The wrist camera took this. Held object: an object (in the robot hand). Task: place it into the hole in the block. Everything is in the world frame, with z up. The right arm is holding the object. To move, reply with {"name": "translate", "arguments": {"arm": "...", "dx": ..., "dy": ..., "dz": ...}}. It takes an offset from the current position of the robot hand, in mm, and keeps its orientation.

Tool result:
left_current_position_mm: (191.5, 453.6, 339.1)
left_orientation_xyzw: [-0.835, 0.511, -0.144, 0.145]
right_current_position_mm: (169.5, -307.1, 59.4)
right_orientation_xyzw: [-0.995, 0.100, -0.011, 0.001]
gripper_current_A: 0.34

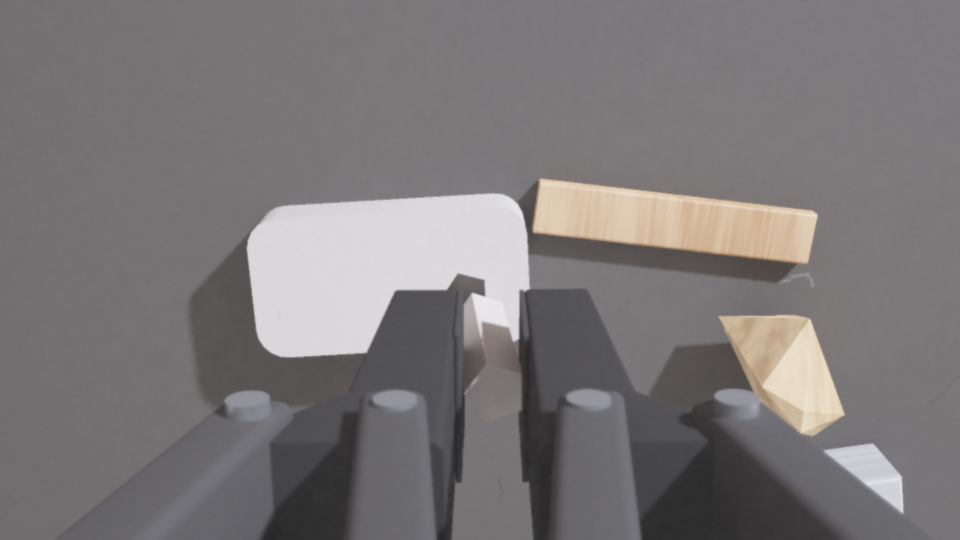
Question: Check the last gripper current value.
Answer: 0.34 A
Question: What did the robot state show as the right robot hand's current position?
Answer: (169.5, -307.1, 59.4)
